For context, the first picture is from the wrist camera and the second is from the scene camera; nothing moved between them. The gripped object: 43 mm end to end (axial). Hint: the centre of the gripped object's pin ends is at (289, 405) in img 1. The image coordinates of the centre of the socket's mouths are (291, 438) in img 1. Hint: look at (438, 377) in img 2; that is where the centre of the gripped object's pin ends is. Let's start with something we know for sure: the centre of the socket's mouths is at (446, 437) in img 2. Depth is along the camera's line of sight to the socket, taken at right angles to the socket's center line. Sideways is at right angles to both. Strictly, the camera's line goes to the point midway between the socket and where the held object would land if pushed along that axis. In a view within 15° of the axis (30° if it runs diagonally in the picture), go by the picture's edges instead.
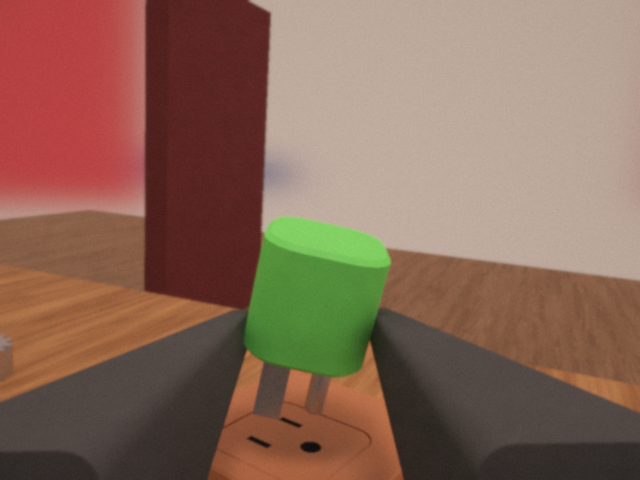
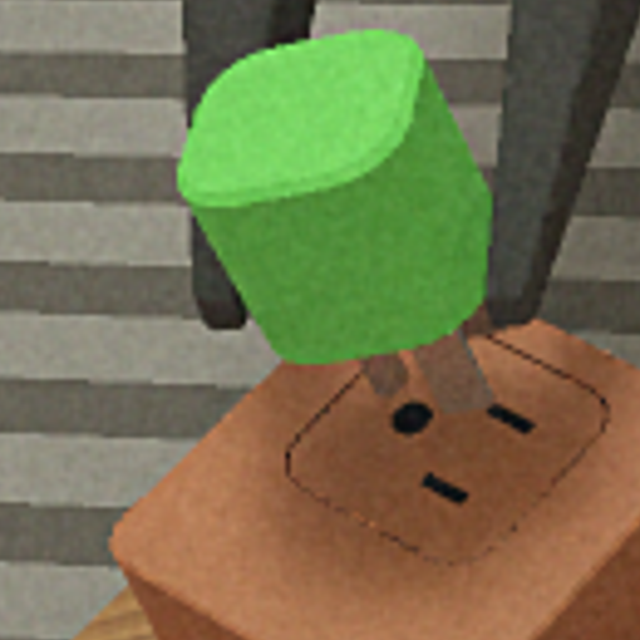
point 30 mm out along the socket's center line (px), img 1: (298, 323)
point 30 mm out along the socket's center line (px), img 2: (389, 275)
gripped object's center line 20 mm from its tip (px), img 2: (375, 259)
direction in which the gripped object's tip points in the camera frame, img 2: [0.26, 0.70, 0.67]
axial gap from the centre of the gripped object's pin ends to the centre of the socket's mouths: 10 mm
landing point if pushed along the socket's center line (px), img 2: (455, 426)
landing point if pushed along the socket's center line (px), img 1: (287, 441)
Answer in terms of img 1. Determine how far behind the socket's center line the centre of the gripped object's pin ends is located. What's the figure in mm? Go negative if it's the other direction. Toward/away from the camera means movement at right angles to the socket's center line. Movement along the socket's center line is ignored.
-2
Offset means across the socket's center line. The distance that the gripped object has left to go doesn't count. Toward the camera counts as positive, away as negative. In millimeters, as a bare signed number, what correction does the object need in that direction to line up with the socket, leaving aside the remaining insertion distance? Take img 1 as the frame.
-2
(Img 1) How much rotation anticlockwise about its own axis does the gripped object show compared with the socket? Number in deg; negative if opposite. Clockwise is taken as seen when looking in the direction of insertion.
35
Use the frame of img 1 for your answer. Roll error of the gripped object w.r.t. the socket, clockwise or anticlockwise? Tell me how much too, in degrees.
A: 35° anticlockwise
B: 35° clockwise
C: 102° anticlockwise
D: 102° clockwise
A
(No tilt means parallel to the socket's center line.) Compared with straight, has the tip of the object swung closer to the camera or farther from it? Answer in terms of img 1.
farther
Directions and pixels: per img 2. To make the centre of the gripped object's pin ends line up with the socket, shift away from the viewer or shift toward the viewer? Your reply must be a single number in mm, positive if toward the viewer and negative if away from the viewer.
1
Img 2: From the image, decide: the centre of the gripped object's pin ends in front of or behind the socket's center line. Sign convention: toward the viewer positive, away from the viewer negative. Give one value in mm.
-1
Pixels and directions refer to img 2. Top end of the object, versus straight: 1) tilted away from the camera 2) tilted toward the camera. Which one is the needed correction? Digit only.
2
